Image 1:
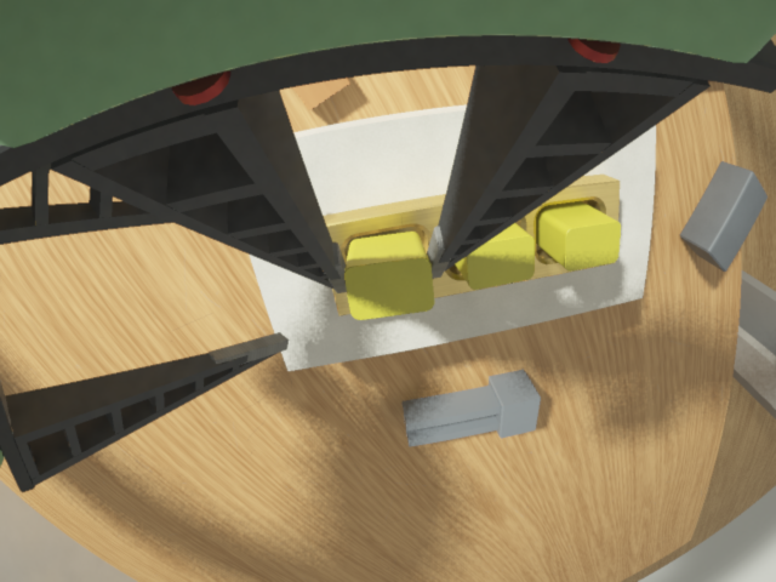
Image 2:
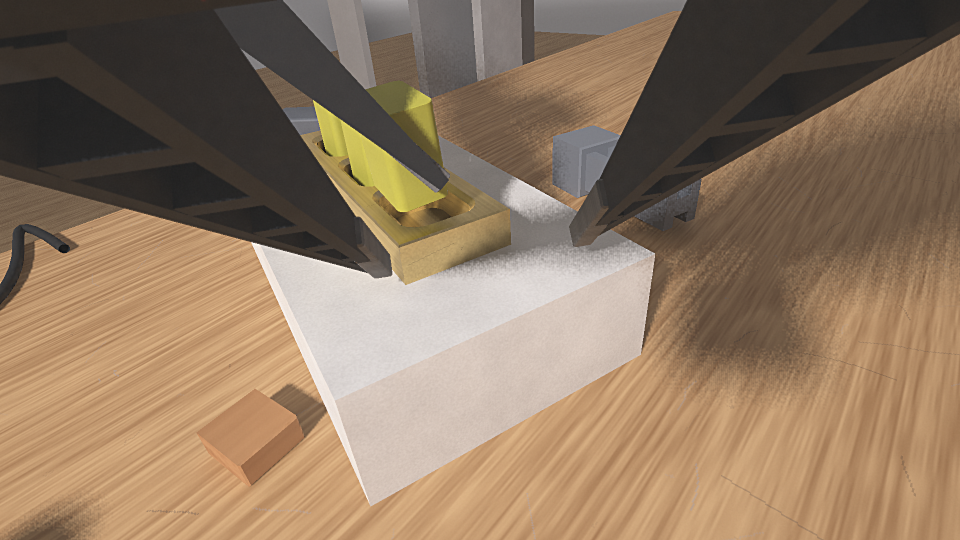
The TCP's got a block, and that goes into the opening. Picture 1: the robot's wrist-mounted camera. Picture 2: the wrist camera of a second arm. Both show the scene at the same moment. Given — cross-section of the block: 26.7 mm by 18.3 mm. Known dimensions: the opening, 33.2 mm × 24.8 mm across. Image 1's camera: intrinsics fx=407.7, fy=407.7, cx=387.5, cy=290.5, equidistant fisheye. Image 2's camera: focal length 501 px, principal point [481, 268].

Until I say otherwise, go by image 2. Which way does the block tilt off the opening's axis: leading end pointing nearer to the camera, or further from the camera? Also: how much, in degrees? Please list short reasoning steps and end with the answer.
If it were straight, the block would be seen about 66° from end-on
It's seen about 62° from end-on
Its rear end leans 66 - 62 = 4° nearer to the camera, so its leading end points further from the camera
So: Further, 4 deg

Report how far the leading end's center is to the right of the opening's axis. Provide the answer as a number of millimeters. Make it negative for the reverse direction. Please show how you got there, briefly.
Leading end at [410, 188], opening at [422, 199]
Gap along the axis ≈ 5.6 mm
Pushed straight in, it lands at [412, 203]
Its miss has a component of 10.3 px to the left
Scale that way ≈ 2.87 px/mm
Offset = 10.3 / 2.87 = 3.6 mm
So: -3.6

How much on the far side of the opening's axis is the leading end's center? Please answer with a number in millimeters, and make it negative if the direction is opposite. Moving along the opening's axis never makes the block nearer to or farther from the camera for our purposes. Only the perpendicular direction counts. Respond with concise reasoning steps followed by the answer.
Image 2: leading end at [410, 188], opening at [422, 199]
Image 1: leading end at [387, 258], opening at [389, 262]
Let g be the gap along the axis, d the offset away from image 2's camera, and s the offset to the right in image 2
s ≈ -3.6 mm
In image 2 it looks 4.1 mm out along the axis: 0.91 g + 0.42 d = 4.1
In image 1 it looks -0.4 mm across the axis (right is positive): 0.9 d - 0.45 s = -0.4
Solving: g = 5.5 mm, d = -2.2 mm
So: -2.2

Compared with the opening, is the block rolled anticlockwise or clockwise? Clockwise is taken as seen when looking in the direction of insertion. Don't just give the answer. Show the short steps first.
Across its leading end, its midline runs from [385, 198] to [434, 179]
Matched to the opening, that would run from [385, 198] to [433, 179]
So it's rolled about 2° clockwise
So: Clockwise

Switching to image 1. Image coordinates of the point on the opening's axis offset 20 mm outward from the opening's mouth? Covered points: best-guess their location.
[395, 283]

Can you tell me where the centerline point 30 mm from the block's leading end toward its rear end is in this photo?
[389, 287]

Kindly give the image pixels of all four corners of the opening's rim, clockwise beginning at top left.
[341, 241], [426, 225], [433, 282], [354, 296]

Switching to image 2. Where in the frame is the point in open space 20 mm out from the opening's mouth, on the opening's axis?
[414, 144]

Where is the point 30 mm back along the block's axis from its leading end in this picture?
[390, 102]

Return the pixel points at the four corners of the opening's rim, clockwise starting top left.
[372, 193], [432, 175], [476, 205], [409, 228]

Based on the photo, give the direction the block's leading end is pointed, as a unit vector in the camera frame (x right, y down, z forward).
[0.11, 0.77, 0.62]

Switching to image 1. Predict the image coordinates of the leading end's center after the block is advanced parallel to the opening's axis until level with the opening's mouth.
[385, 252]

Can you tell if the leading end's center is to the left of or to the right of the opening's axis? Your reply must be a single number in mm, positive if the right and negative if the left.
-0.4
